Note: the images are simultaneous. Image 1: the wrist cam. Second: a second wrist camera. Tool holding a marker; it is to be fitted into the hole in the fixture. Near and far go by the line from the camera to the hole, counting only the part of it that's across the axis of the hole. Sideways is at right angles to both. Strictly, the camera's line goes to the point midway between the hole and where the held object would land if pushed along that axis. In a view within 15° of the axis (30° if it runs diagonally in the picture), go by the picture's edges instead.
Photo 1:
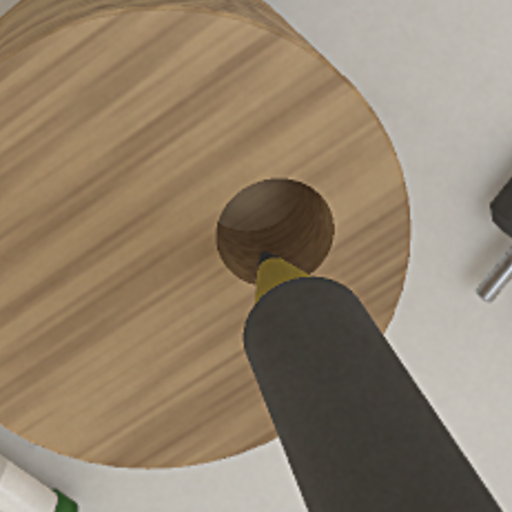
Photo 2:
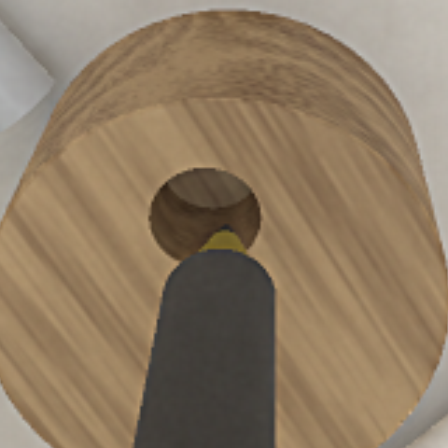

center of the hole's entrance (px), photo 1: (275, 233)
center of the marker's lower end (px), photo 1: (264, 255)
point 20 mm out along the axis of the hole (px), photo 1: (302, 289)
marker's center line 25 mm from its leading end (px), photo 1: (304, 330)
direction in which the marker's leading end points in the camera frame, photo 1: [-0.06, -0.31, 0.95]
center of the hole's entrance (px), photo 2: (205, 218)
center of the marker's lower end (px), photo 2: (226, 228)
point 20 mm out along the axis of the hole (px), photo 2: (197, 276)
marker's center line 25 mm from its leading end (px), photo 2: (219, 298)
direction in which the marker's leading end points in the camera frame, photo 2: [-0.08, -0.26, 0.96]
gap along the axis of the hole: 0 mm
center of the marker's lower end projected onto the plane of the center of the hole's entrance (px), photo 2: (226, 228)
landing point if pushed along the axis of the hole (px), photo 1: (264, 255)
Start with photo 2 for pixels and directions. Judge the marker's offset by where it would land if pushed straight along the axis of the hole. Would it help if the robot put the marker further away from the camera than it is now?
No
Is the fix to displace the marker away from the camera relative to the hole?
No
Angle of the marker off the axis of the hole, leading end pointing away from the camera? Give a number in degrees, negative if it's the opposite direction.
2
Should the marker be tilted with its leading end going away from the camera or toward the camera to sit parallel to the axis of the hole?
toward
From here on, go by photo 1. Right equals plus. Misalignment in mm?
-3 mm
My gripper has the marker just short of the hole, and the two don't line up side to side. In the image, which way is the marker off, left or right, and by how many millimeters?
Left, 3 mm
